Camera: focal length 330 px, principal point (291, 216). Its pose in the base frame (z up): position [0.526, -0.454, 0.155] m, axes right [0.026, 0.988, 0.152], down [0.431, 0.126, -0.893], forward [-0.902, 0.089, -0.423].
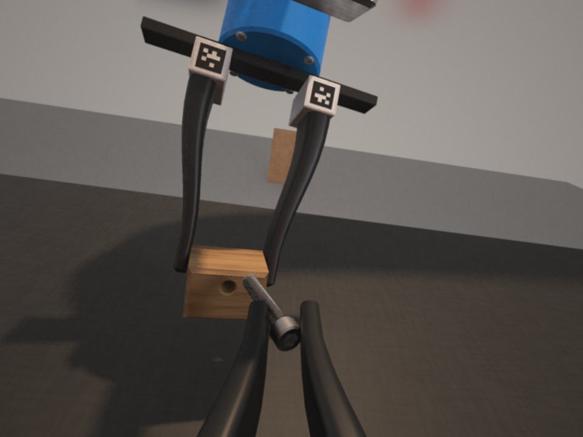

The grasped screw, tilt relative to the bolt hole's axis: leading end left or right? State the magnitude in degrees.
14 deg left
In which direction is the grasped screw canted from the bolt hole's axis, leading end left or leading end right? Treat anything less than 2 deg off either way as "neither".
Left
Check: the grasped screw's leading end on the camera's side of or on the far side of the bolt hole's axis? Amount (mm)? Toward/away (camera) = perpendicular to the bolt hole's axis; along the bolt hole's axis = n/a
8.7 mm to the camera's side
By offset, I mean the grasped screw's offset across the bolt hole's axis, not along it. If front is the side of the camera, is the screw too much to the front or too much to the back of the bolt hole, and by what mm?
Too much to the front, 8.7 mm.
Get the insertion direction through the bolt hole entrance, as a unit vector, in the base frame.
[-0.98, -0.17, -0.12]
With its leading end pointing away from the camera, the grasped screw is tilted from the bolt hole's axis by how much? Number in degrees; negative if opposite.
-2
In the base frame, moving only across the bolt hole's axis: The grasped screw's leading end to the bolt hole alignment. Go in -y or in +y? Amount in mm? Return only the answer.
7.0 mm -y
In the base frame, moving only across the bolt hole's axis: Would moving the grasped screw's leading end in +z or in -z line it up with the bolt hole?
-z
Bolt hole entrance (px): (228, 287)
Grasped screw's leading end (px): (249, 280)
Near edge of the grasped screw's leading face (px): (248, 274)
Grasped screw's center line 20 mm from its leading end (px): (268, 308)
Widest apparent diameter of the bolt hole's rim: 15 px
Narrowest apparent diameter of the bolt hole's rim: 12 px
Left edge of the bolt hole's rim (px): (220, 289)
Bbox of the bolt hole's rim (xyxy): [220, 281, 235, 294]
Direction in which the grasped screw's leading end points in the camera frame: [-0.45, -0.33, 0.83]
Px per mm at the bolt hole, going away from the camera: 2.0
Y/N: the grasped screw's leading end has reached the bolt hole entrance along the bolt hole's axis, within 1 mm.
No
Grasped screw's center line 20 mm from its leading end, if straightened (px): (254, 310)
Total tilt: 14 deg
